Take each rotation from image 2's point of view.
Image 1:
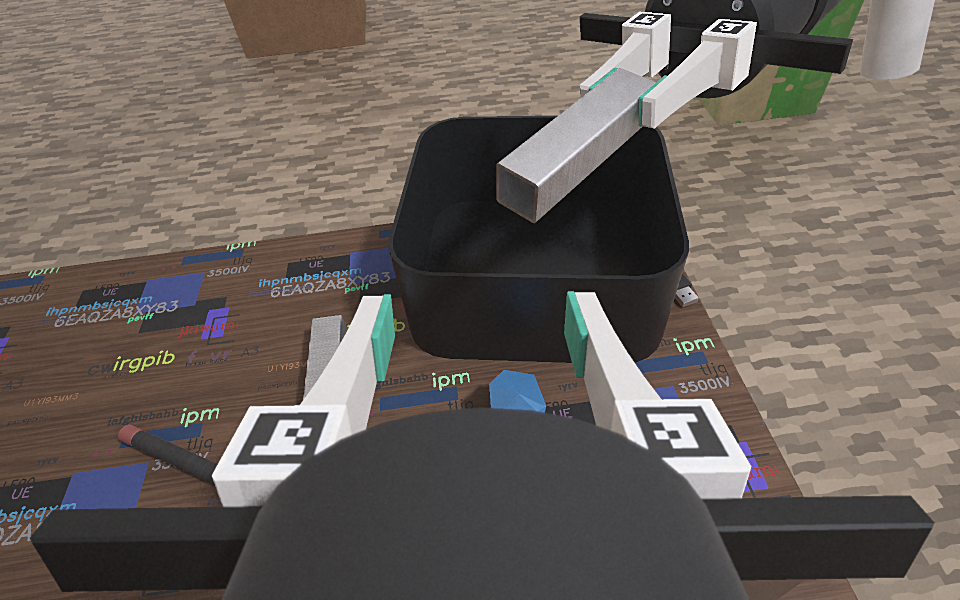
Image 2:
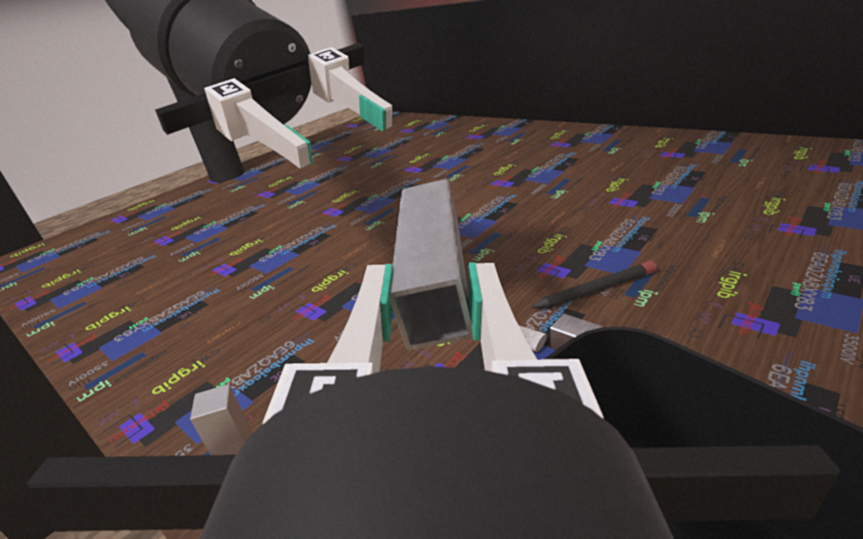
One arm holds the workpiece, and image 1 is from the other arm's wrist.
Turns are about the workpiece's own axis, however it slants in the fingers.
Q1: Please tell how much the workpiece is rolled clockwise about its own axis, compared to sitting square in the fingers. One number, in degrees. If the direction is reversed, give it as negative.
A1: -13
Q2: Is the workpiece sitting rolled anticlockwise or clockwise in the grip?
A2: Anticlockwise
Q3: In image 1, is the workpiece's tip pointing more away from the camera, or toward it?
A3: Toward
